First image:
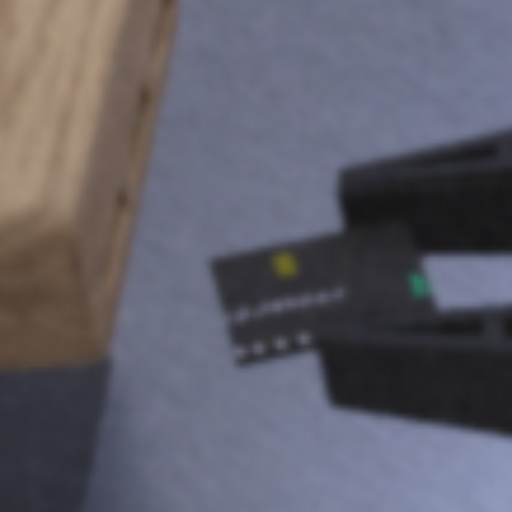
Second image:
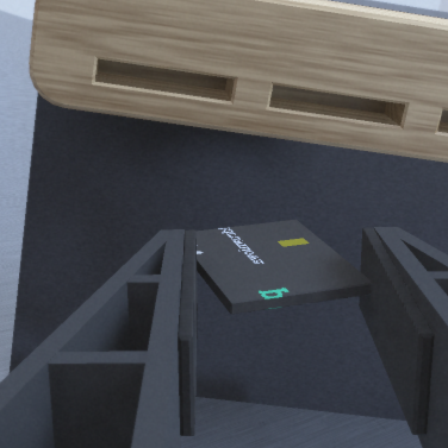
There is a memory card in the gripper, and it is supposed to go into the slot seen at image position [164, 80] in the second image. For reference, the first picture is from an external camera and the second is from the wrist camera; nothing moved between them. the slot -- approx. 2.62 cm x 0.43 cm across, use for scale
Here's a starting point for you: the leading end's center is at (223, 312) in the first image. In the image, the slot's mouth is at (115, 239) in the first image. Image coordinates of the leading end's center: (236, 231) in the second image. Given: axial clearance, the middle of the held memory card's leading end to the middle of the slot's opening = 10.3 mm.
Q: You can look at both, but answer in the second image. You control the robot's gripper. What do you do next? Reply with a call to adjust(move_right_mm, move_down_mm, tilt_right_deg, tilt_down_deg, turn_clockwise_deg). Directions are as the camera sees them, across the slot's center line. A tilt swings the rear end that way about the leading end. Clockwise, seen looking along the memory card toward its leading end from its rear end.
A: adjust(-13.2, -26.9, -13, -1, 10)
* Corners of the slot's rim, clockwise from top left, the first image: (122, 181), (128, 206), (107, 299), (102, 273)
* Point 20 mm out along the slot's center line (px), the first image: (252, 228)
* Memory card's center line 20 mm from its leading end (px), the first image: (349, 285)
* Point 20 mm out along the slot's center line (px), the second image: (167, 100)
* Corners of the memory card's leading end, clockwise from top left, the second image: (175, 233), (295, 219), (295, 229), (175, 243)
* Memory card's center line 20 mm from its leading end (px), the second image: (275, 270)
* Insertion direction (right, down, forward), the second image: [-0.04, -0.33, 0.94]
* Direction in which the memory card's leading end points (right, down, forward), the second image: [-0.27, -0.34, 0.90]
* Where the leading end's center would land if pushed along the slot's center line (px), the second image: (231, 214)
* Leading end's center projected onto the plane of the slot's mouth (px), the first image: (157, 317)
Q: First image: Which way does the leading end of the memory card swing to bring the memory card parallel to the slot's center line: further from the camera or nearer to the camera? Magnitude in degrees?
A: Further, 11°
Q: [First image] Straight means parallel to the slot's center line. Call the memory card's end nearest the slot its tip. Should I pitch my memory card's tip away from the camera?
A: Yes.
